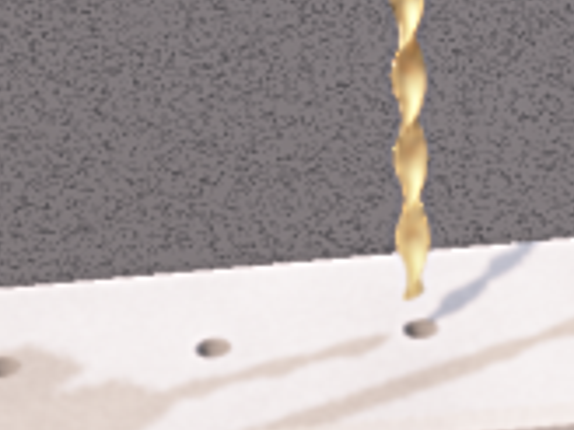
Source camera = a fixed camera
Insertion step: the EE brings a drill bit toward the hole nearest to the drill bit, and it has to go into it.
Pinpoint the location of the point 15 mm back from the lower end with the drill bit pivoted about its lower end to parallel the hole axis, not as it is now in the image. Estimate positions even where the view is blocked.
[408, 162]
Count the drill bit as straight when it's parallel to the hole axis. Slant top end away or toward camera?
toward
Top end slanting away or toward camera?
away
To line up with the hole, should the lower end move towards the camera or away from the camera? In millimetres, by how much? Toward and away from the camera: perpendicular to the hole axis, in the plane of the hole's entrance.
0.1 mm away
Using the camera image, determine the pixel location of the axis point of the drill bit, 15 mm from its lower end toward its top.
[410, 154]
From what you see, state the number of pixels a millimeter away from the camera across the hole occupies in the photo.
5.4
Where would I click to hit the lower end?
[413, 294]
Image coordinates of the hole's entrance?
[420, 328]
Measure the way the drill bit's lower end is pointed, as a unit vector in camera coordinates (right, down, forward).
[0.00, 0.95, 0.31]
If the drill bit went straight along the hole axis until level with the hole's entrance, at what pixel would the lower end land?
[415, 329]
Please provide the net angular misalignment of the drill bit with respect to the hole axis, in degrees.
7
